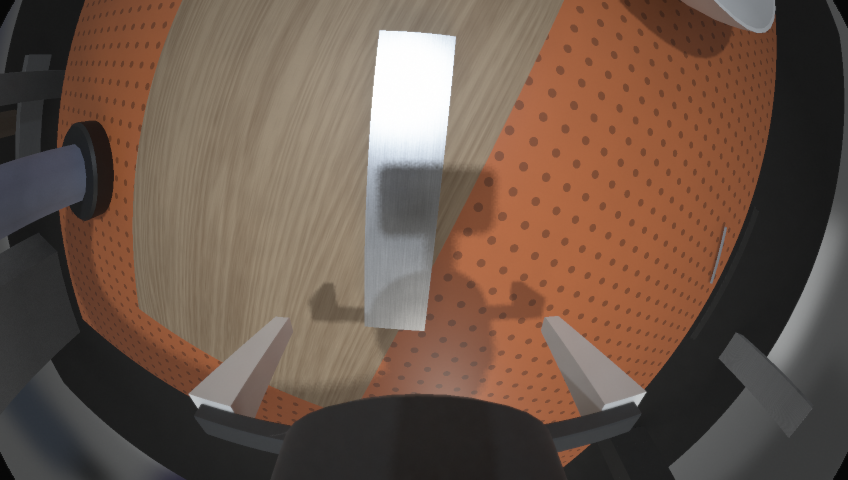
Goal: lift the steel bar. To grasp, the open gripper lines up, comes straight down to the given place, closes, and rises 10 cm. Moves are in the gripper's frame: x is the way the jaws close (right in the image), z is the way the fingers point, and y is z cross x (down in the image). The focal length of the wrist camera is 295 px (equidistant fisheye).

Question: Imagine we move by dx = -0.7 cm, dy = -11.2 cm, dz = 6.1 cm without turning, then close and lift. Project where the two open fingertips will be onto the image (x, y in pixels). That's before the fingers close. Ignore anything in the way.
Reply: (305, 65) and (504, 62)

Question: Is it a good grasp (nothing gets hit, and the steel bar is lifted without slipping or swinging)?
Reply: No

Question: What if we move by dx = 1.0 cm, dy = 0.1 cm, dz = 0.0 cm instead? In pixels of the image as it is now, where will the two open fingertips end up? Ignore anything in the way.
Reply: (312, 327) and (562, 323)

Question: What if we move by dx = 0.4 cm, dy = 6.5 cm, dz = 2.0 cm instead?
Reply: (335, 392) and (512, 390)

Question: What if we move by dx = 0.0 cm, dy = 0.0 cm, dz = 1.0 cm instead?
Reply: (298, 310) and (535, 310)
